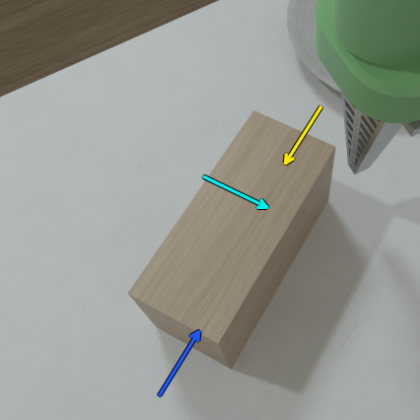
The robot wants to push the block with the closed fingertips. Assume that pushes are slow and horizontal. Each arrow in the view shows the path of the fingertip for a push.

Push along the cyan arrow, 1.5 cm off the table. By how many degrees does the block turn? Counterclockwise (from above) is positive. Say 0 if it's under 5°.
-29
